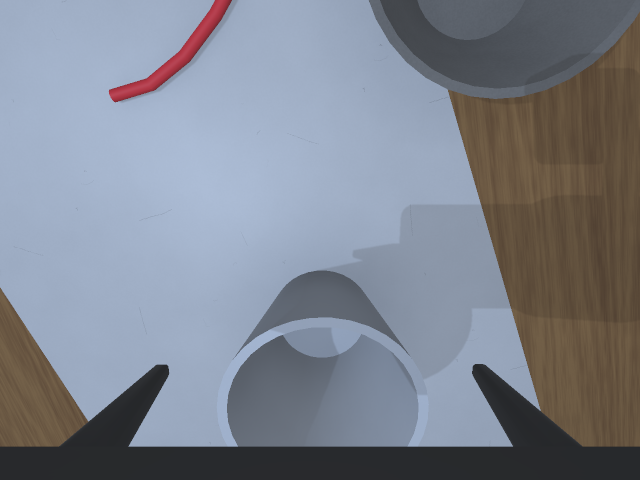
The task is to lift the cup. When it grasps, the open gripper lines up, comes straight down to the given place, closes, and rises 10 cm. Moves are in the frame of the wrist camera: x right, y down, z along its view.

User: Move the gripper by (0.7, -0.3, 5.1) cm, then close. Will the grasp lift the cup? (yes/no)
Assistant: no
